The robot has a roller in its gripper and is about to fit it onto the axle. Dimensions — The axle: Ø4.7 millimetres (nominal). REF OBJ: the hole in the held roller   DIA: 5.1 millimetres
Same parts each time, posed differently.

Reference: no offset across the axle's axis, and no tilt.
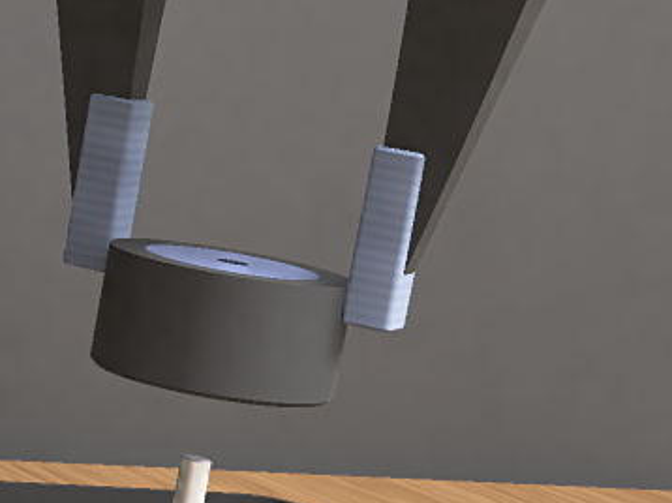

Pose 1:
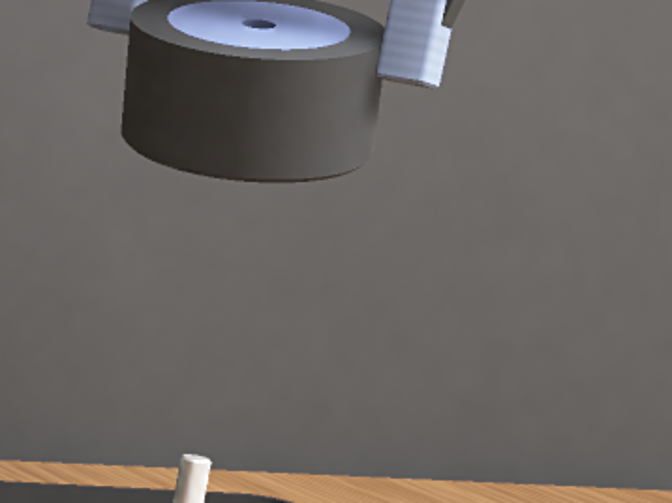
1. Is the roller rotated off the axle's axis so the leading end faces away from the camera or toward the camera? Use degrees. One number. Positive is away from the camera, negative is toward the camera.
13
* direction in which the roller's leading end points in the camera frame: [-0.05, 0.90, 0.43]
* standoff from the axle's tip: 48.9 mm

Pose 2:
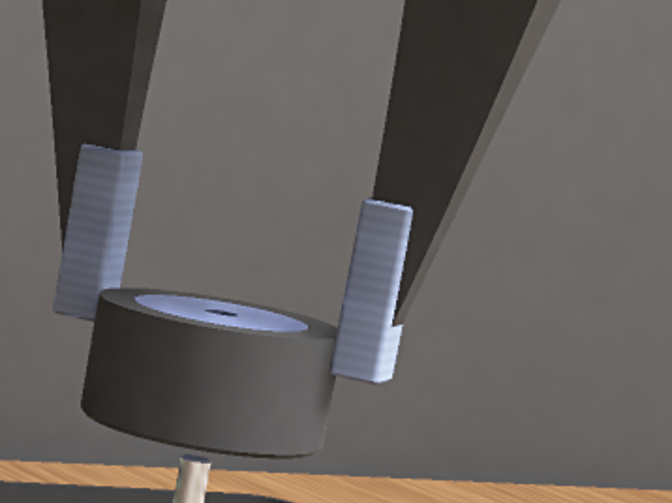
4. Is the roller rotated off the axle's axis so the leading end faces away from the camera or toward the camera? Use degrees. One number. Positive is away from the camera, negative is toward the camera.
0
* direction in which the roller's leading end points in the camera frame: [-0.15, 0.96, 0.22]
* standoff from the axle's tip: 4.4 mm

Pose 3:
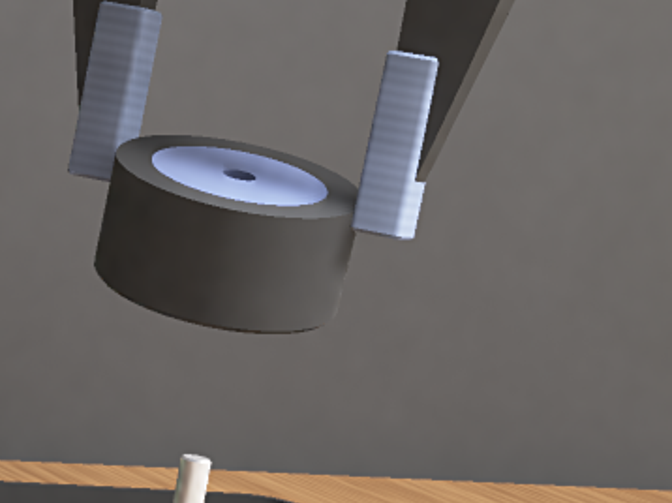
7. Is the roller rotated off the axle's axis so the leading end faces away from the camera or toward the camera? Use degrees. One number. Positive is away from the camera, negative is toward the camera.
11
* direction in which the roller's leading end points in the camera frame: [-0.16, 0.90, 0.40]
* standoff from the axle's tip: 26.1 mm

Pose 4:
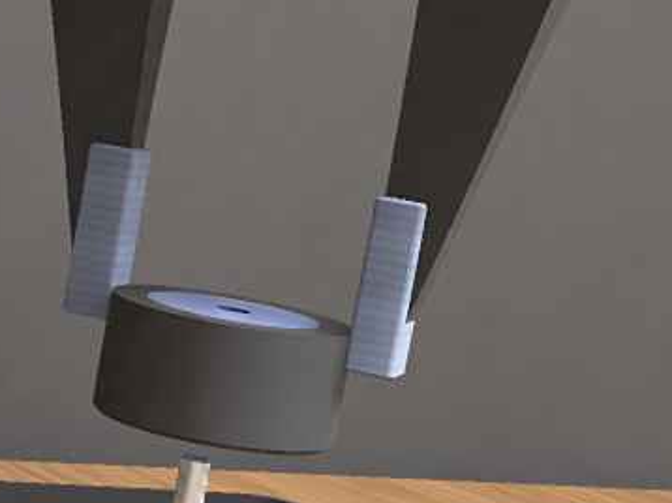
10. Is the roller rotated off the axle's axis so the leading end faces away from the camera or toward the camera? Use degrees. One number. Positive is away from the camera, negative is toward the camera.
0
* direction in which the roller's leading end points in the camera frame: [-0.16, 0.96, 0.22]
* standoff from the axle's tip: 4.9 mm

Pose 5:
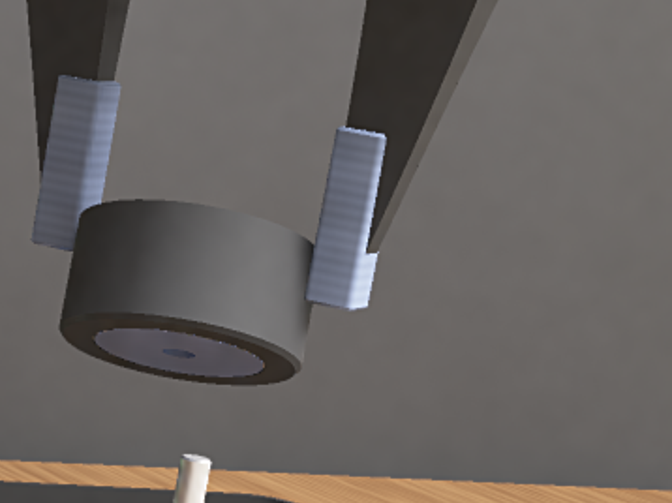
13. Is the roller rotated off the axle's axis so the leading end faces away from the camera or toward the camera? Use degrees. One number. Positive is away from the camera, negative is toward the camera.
-21
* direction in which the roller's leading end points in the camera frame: [-0.19, 0.97, -0.15]
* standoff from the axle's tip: 15.4 mm

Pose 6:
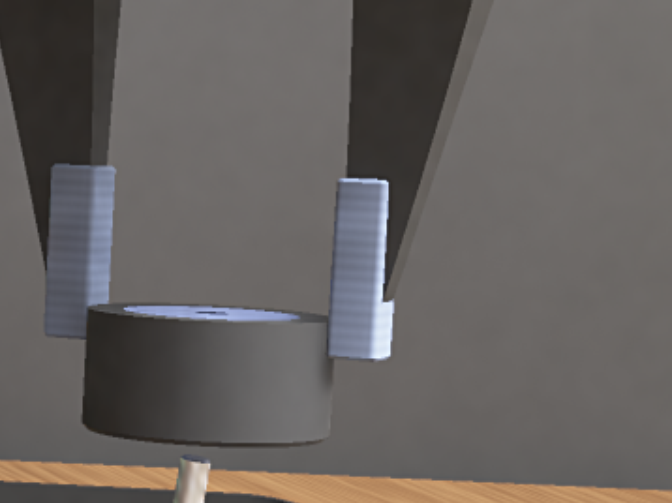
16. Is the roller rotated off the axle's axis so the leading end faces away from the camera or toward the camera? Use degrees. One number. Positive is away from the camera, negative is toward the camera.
-3
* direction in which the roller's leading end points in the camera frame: [-0.04, 0.99, 0.15]
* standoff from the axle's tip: 4.6 mm

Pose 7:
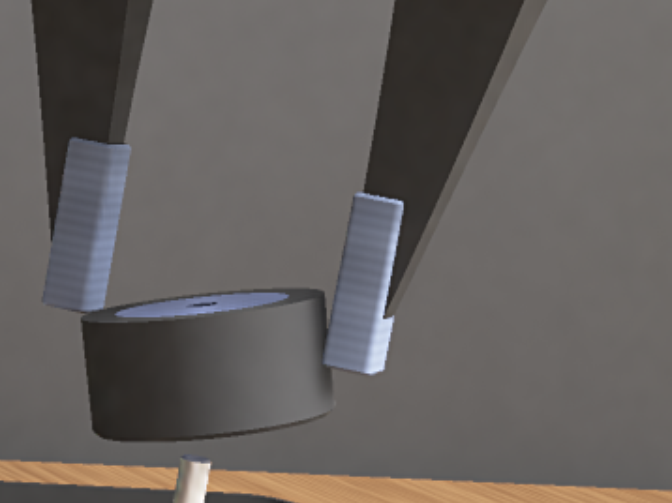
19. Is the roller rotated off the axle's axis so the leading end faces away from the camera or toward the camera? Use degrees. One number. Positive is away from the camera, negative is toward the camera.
-1
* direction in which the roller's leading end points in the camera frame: [0.11, 0.98, 0.16]
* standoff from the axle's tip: 5.1 mm
